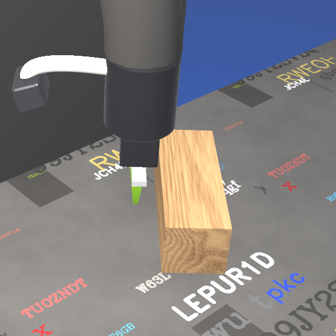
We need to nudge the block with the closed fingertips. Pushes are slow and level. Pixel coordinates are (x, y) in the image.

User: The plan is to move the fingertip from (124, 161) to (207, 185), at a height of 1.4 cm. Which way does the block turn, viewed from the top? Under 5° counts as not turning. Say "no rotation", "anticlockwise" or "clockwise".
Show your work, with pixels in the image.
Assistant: In the image, it goes mostly right.
The center of mass is at (188, 196). Projected to the push's height, it's at (187, 206).
The push's line passes above the center of mass.
Pushing right, above the center of mass, turns it clockwise.
Answer: clockwise
